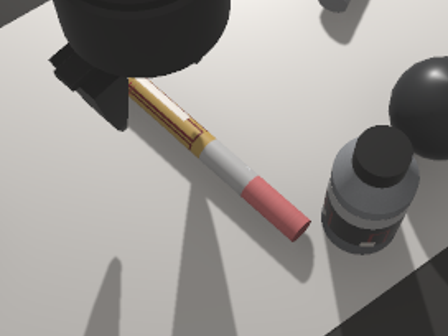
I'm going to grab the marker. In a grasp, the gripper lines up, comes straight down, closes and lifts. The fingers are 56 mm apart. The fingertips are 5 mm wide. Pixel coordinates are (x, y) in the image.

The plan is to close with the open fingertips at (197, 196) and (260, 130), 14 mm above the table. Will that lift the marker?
No
